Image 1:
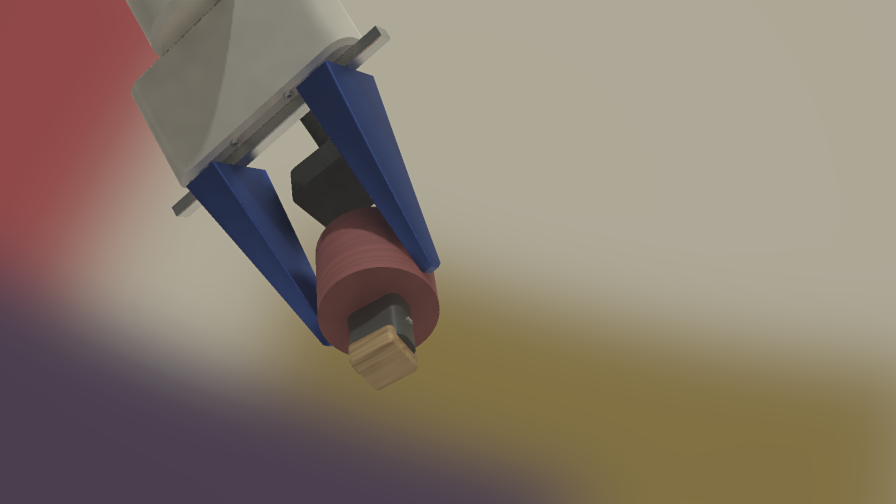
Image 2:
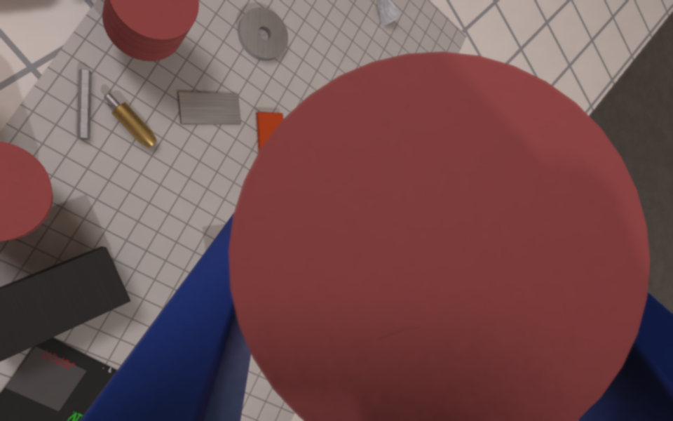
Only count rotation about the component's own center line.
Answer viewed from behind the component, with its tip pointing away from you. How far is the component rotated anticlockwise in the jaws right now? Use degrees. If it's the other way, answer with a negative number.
11
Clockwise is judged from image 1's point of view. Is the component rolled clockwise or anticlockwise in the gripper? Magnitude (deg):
Clockwise, 11°
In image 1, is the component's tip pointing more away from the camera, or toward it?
Toward
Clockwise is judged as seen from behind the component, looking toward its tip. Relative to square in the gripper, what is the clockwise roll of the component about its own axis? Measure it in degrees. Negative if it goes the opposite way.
-11
